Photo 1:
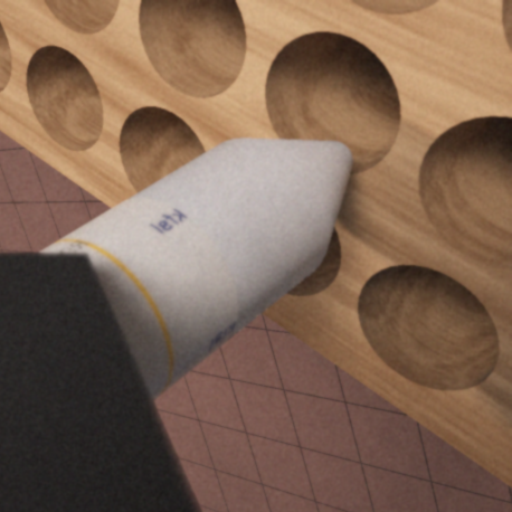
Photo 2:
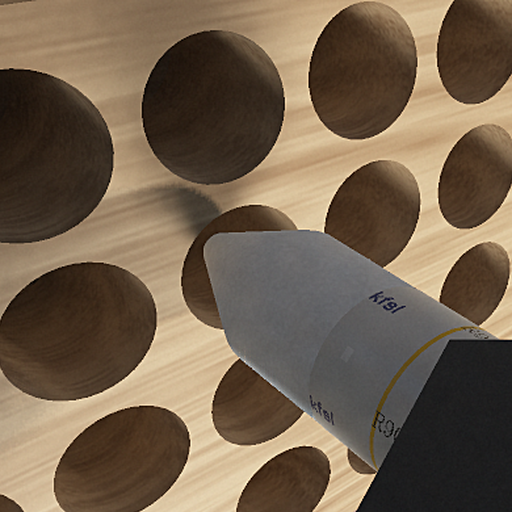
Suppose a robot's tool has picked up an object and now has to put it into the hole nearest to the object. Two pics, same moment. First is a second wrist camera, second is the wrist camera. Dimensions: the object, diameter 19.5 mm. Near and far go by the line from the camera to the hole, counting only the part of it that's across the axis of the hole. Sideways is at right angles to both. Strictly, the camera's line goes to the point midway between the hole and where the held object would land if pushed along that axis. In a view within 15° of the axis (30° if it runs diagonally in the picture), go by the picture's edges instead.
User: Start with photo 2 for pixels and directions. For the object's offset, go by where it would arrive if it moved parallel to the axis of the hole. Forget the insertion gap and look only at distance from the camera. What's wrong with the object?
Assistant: Too close to the camera.

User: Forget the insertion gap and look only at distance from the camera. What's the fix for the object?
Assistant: Move it away from the camera.

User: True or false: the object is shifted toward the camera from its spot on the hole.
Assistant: True
